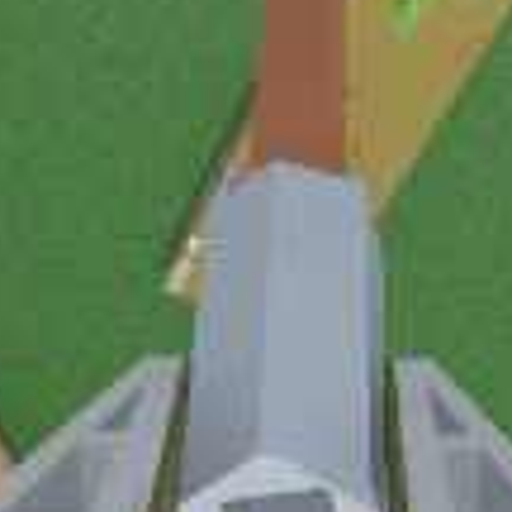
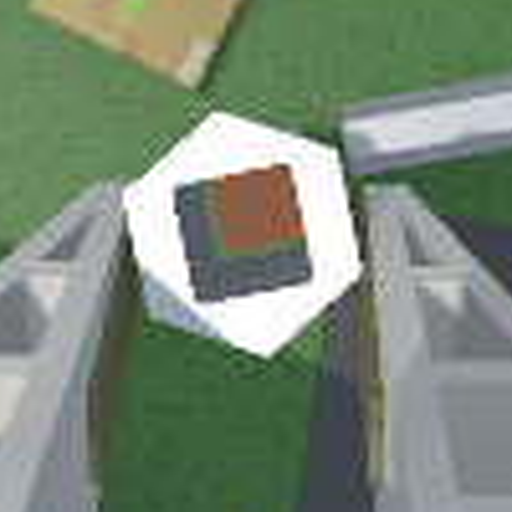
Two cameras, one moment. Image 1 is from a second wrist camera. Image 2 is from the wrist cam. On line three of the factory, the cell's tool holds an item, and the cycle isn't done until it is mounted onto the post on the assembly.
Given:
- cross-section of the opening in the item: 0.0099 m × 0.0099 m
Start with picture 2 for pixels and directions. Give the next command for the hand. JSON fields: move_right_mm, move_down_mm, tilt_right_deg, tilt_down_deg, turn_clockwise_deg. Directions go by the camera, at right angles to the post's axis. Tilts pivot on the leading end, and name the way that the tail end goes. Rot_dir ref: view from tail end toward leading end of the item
{"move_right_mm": -0.1, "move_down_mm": 0.1, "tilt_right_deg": 0, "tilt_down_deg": 0, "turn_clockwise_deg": 0}
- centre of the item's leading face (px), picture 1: [296, 233]
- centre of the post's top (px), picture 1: [299, 178]
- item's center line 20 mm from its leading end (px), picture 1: [291, 355]
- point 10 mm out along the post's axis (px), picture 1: [297, 232]
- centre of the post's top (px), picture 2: [255, 204]
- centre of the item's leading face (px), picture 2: [254, 207]
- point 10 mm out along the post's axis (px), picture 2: [253, 208]
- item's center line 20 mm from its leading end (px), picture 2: [250, 218]
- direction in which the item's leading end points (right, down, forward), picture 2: [0.00, -0.07, 1.00]
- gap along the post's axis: 10 mm
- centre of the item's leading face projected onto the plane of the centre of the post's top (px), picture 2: [256, 203]
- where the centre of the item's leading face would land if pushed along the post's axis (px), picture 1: [298, 179]

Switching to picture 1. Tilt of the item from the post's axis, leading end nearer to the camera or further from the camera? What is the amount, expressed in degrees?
0 degrees
